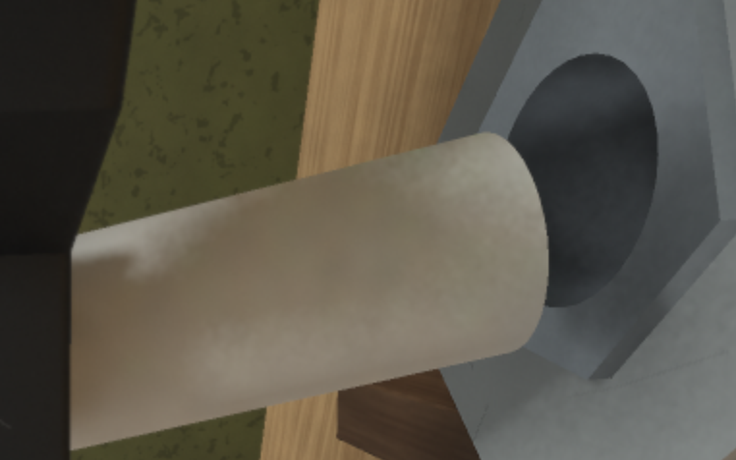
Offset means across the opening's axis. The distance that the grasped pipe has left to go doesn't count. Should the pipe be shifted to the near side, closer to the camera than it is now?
No
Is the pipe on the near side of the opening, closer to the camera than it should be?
Yes
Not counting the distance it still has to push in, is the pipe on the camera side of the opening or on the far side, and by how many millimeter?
On the camera side, 2.2 mm.
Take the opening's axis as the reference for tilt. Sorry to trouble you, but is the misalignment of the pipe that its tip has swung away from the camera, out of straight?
No
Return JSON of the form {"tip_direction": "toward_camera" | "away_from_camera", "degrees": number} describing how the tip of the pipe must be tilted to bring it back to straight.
{"tip_direction": "away_from_camera", "degrees": 6}
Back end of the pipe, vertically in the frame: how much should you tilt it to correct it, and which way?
9°, up
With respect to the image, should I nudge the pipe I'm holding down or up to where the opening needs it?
up
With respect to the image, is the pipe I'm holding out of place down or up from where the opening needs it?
down
